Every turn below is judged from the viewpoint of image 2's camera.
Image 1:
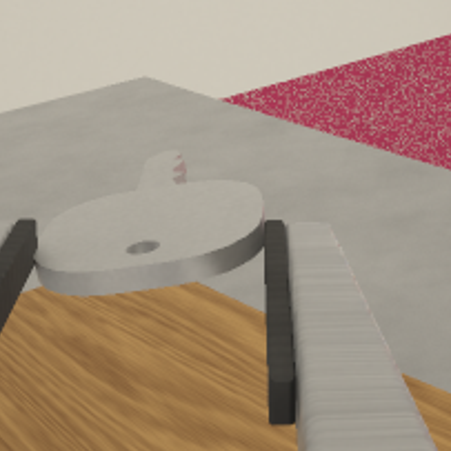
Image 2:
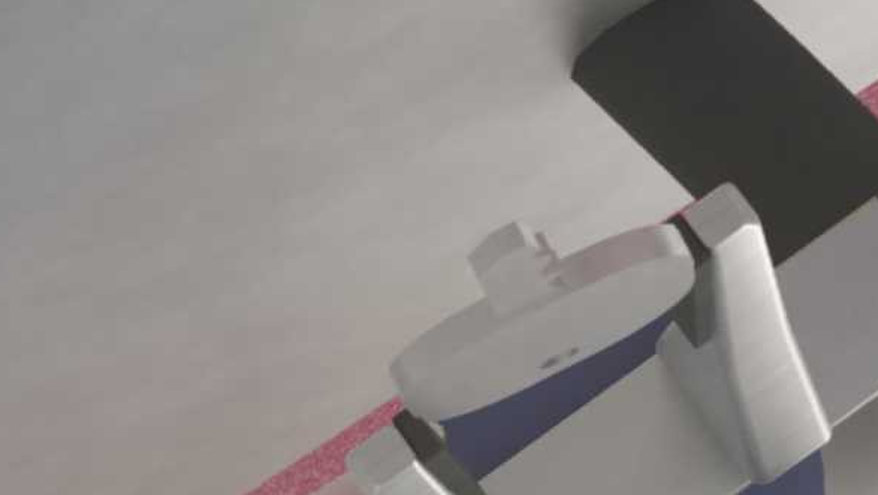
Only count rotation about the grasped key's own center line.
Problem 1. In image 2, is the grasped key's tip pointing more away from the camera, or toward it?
toward
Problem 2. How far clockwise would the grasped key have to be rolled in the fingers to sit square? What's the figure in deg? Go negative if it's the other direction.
-9
